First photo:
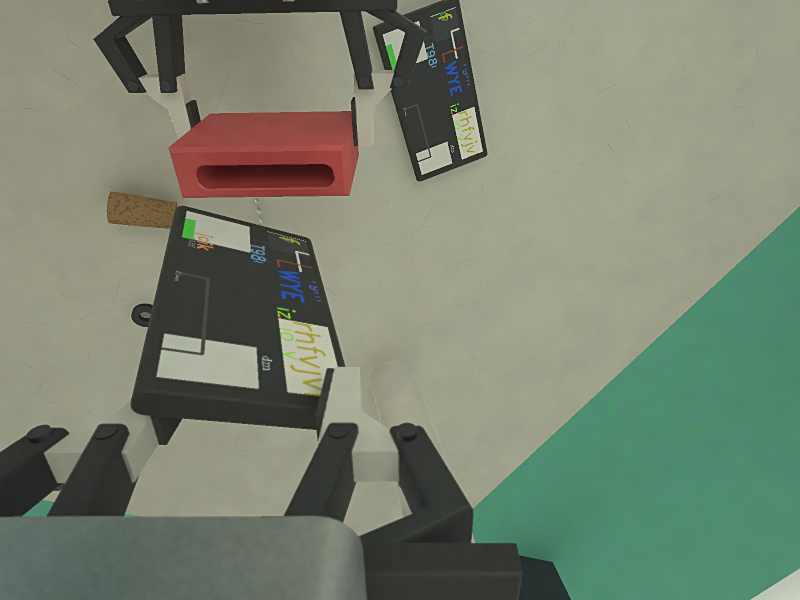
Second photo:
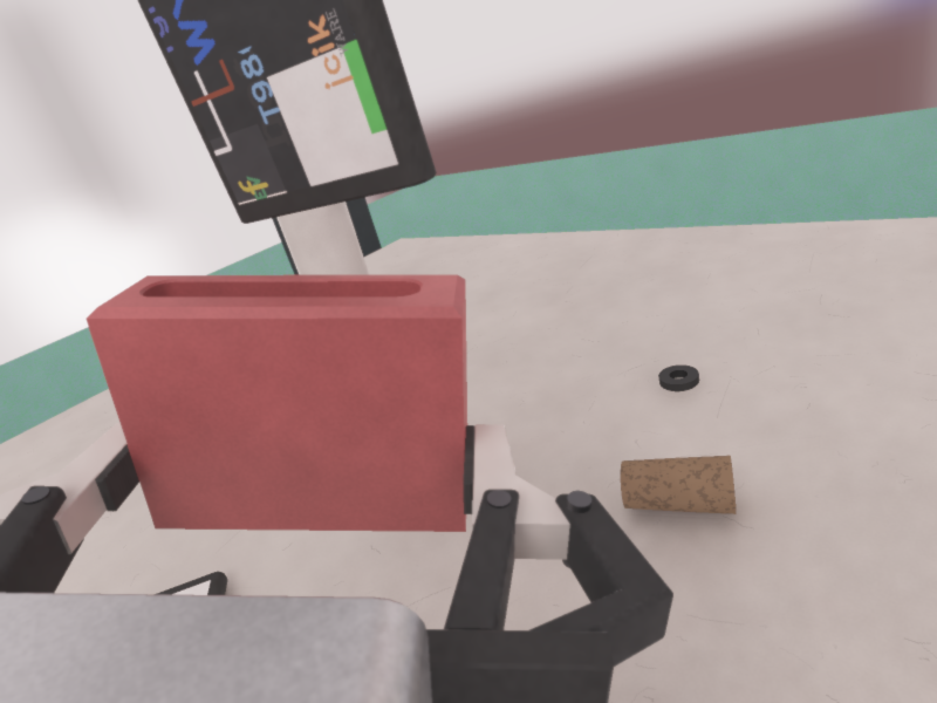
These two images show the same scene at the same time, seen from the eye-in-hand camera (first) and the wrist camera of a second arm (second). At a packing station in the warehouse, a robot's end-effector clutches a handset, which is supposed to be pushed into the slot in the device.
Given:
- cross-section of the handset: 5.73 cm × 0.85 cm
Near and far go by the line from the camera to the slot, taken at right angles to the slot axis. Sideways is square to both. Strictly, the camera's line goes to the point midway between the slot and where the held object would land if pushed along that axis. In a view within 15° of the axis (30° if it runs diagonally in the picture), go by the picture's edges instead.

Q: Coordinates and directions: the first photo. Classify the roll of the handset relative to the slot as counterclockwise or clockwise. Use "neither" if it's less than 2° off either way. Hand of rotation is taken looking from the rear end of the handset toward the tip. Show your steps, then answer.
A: Across its tip, its midline runs from (176, 212) to (308, 246)
Matched to the slot, that would run from (177, 239) to (311, 221)
So it's rolled about 25° clockwise
Final answer: Clockwise

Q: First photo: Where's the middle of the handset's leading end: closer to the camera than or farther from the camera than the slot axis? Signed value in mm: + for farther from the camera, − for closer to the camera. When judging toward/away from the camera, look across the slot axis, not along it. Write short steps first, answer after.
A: The first photo: tip at (246, 230), slot at (264, 177)
The second photo: tip at (331, 202), slot at (282, 287)
Let g be the gap along the axis, d the offset away from the first photo's camera, and s the offset to the right in the first photo
s ≈ 4.7 mm
In the first photo it looks 23.4 mm out along the axis: 0.43 g + 0.9 d - 0.02 s = 23.4
In the second photo it looks 18.0 mm out along the axis: 0.95 g + 0.17 d + 0.27 s = 18.0
Solving: g = 14.2 mm, d = 19.3 mm
Final answer: 19.3

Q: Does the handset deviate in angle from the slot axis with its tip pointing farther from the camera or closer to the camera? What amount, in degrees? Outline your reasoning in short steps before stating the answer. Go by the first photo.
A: Tip at (246, 230)
50 mm back along its center line: (249, 293)
If it were straight, that would be at (208, 296)
The difference has a component of 18.5 px closer to the camera
At about 2.28 px/mm, that's 18.5 / 2.28 = 8.1 mm
Its rear end leans asin(8.1 / 50) = 9° that way, so its tip points farther from the camera
Final answer: Farther, 9°

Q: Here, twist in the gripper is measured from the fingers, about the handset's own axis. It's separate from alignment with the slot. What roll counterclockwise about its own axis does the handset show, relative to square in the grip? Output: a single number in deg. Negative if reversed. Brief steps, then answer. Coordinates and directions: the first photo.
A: Across its tip, its midline runs from (176, 212) to (308, 246)
Square in the fingers, that would run from (177, 239) to (311, 221)
So it's rolled about 25° clockwise
Final answer: -25

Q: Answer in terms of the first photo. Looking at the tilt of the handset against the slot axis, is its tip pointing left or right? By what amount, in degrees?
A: Left, 13°

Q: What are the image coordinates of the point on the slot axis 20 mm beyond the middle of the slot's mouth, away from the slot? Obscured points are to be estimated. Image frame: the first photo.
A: (253, 195)

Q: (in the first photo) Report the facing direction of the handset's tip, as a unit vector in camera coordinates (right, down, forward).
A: [-0.27, -0.55, 0.79]

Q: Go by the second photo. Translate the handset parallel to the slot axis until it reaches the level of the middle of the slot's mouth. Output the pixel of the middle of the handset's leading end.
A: (338, 261)

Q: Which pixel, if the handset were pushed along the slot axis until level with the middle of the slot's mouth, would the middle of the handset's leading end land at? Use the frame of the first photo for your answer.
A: (254, 216)
